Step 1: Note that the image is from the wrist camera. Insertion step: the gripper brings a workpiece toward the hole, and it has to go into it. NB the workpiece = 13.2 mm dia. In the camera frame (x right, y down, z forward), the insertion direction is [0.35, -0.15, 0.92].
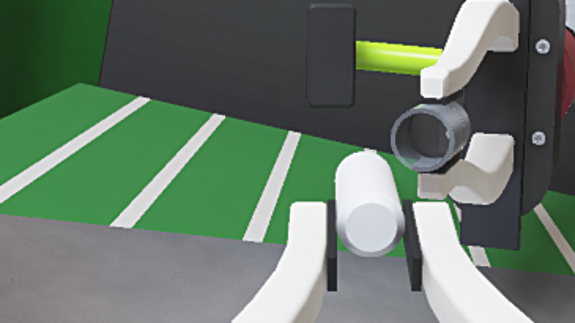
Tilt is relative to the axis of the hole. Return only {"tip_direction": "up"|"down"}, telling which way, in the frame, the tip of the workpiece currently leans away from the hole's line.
{"tip_direction": "up"}

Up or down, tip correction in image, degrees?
Down 3°

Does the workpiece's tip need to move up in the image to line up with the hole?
yes

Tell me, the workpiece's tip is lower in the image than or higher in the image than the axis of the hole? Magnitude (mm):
lower, 5.8 mm
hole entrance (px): [422, 140]
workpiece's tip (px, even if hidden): [363, 178]
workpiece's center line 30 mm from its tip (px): [369, 216]
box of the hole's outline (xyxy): [395, 112, 449, 167]
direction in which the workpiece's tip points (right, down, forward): [0.03, -0.22, 0.98]
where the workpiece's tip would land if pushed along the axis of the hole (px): [389, 160]
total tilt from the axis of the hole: 19°
